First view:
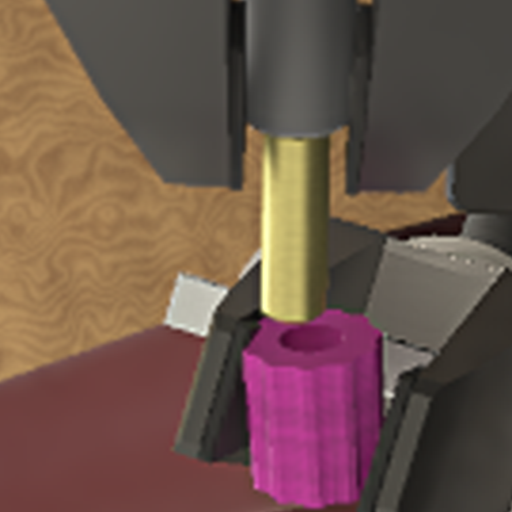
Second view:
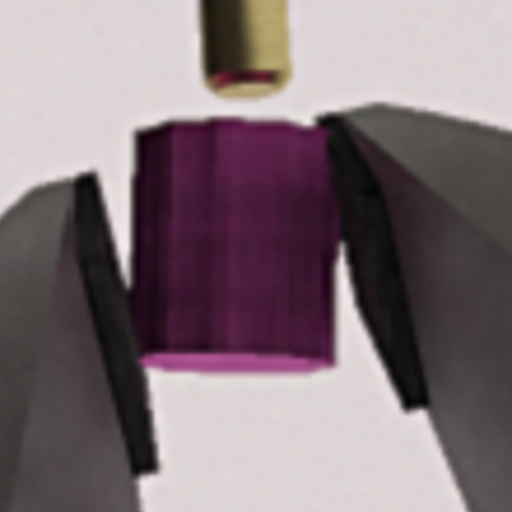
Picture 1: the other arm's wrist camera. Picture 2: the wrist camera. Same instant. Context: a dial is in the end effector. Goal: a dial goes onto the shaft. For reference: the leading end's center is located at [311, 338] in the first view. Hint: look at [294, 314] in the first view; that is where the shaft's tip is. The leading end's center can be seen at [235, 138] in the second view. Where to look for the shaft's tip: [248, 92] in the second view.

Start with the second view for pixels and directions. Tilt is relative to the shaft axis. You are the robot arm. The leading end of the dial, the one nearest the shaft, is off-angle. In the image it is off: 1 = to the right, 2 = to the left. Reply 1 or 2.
1
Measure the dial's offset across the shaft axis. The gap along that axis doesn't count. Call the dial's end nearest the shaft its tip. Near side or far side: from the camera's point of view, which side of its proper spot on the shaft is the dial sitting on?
Near side
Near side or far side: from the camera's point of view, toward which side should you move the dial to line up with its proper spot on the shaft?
Far side
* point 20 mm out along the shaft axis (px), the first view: [291, 466]
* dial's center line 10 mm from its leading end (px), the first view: [316, 415]
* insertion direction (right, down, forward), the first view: [-0.02, -0.89, -0.46]
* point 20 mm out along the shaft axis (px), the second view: [264, 342]
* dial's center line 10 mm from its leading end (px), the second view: [232, 265]
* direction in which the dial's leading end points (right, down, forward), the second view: [0.03, -0.99, 0.16]
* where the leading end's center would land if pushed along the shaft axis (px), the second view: [231, 83]
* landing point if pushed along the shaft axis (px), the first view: [312, 303]
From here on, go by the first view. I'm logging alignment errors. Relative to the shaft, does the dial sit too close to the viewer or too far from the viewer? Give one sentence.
It sits too far from the viewer.
